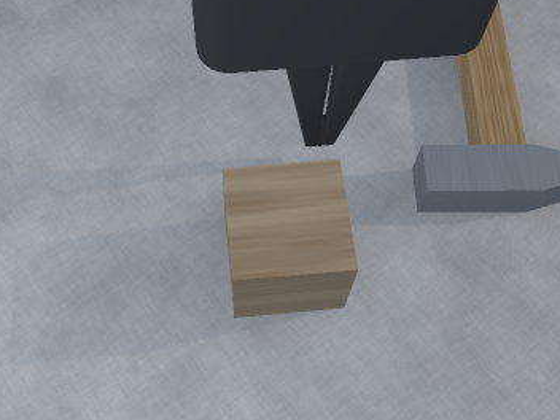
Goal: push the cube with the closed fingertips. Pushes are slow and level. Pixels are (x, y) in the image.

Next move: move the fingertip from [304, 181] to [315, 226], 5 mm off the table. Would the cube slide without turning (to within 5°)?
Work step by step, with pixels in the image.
In the image, it goes mostly down.
The center of mass is at [285, 240]. Projected to the push's height, it's at [283, 257].
The push's line passes right of the center of mass.
Pushing down, right of the center of mass, turns it clockwise.
Answer: No
